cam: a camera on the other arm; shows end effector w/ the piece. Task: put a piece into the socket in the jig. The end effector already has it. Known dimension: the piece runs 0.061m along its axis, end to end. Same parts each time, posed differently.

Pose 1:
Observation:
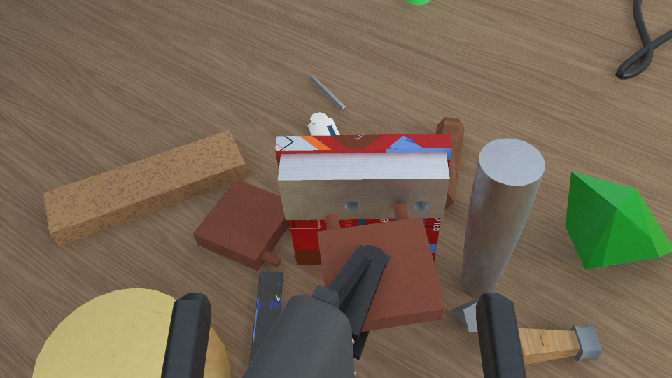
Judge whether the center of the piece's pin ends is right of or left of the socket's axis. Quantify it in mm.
Left, 10.9 mm
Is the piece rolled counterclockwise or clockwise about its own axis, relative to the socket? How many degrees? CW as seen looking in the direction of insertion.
0°
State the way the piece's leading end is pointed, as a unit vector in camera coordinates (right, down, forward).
[-0.14, -0.81, 0.56]

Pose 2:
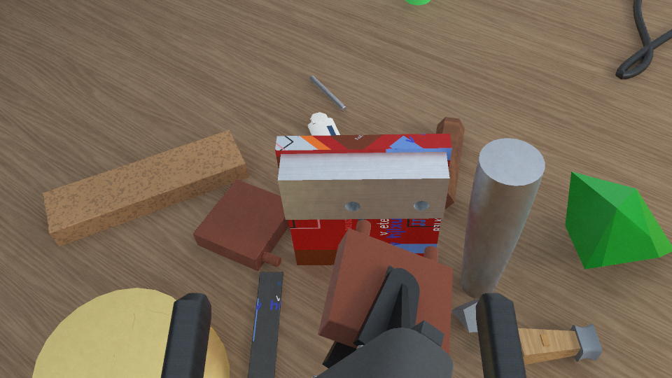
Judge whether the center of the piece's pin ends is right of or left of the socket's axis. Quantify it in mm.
Right, 4.9 mm
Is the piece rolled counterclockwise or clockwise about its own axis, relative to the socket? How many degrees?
Clockwise, 23°
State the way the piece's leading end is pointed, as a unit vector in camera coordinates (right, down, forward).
[0.17, -0.69, 0.70]

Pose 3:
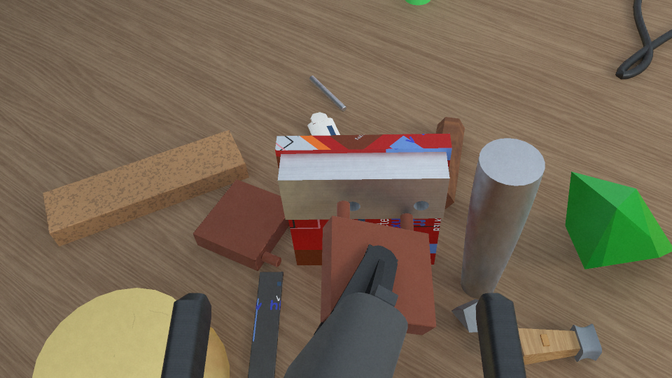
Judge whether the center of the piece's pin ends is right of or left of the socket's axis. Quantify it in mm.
Left, 5.9 mm
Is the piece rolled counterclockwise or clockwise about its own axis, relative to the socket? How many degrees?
Clockwise, 24°
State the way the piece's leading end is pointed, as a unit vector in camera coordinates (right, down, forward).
[0.00, -0.86, 0.52]

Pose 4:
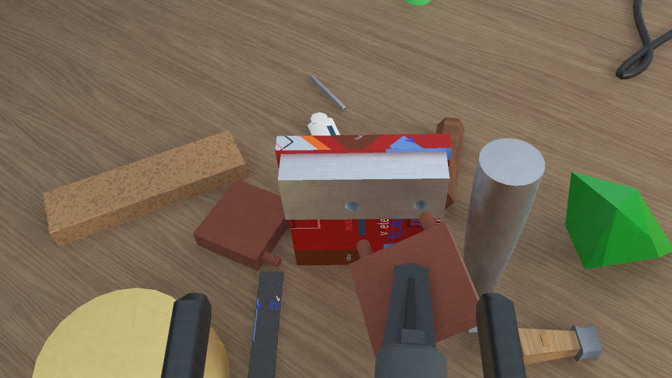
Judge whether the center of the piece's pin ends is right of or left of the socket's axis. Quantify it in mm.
Right, 2.8 mm
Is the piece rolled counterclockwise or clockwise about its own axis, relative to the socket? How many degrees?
Counterclockwise, 22°
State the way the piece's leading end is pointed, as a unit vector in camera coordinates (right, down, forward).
[-0.24, -0.78, 0.58]

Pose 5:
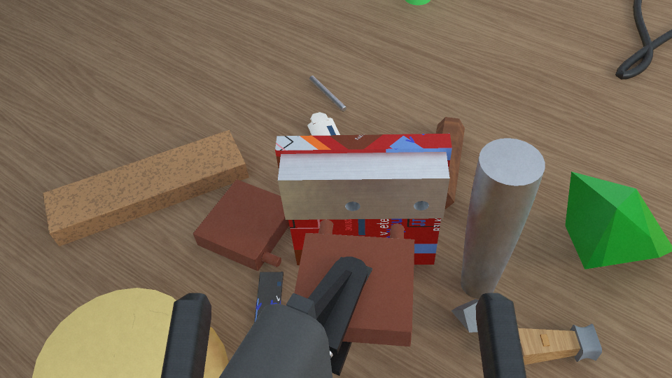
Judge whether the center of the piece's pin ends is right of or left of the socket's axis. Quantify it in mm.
Left, 12.8 mm
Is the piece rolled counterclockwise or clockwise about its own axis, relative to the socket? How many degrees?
0°
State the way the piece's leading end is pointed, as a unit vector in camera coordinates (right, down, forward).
[0.10, -0.74, 0.67]

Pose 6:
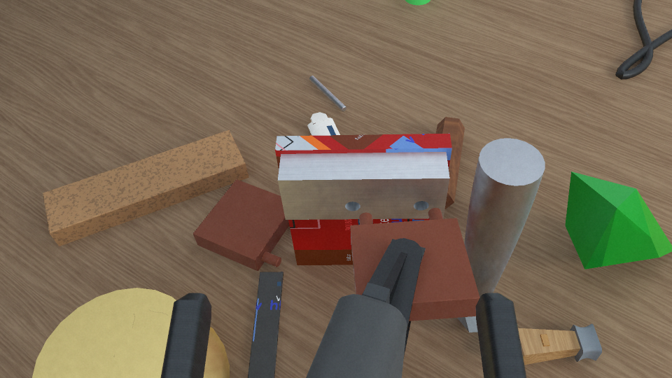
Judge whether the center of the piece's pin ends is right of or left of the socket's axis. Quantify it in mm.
Right, 6.5 mm
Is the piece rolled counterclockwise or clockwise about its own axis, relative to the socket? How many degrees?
0°
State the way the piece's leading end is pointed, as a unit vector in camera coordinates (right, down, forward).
[-0.06, -0.67, 0.74]

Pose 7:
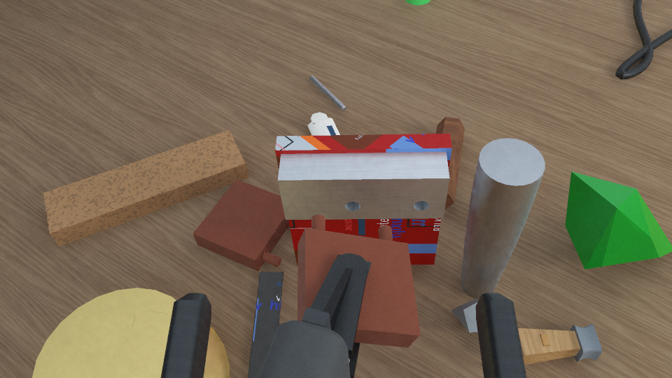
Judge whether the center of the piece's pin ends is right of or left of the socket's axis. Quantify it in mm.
Left, 17.8 mm
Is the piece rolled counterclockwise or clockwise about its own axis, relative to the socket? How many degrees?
Clockwise, 20°
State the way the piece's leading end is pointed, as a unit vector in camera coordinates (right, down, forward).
[-0.04, -0.78, 0.63]

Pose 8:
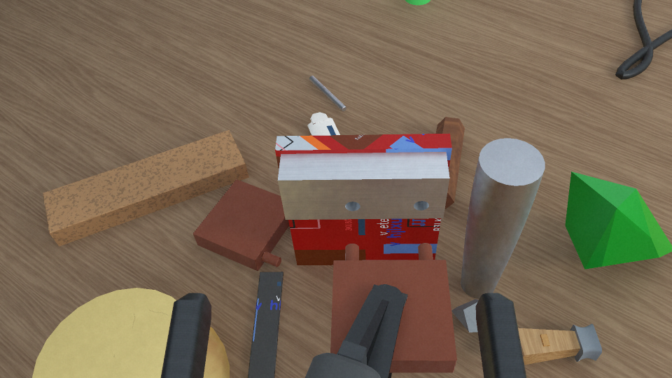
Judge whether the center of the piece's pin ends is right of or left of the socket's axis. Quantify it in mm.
0.0 mm
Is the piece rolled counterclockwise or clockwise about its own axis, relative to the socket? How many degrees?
0°
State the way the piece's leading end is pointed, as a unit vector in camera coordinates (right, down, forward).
[0.02, -0.77, 0.63]
